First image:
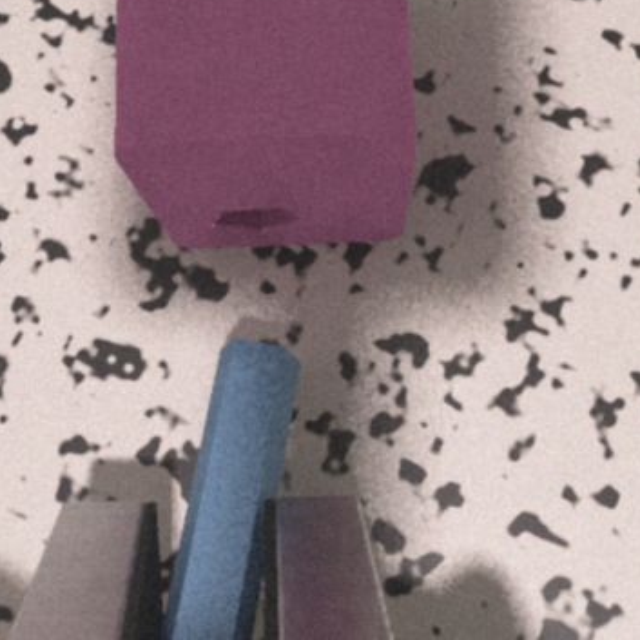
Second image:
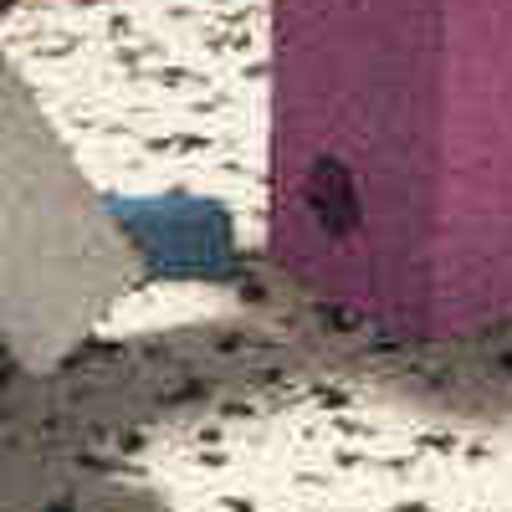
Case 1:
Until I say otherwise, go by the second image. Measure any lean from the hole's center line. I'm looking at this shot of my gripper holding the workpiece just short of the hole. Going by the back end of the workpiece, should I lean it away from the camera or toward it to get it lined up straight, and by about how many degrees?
Toward the camera, 6°
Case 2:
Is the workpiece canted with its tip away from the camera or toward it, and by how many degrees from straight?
Tip toward the camera, 6°
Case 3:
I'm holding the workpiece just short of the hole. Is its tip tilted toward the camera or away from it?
Toward the camera.
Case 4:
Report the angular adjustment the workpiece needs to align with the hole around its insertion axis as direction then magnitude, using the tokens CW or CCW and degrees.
CCW 4
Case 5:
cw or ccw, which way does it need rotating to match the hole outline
ccw
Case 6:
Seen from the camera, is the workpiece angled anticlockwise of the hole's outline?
No
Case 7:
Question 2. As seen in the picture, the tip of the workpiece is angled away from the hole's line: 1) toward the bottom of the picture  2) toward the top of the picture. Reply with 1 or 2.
1
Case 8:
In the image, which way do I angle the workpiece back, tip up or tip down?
Tip up
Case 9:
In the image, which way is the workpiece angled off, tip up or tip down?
Tip down
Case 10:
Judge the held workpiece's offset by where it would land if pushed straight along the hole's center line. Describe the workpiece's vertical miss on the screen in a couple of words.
Too far down
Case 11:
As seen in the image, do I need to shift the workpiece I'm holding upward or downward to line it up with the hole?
upward
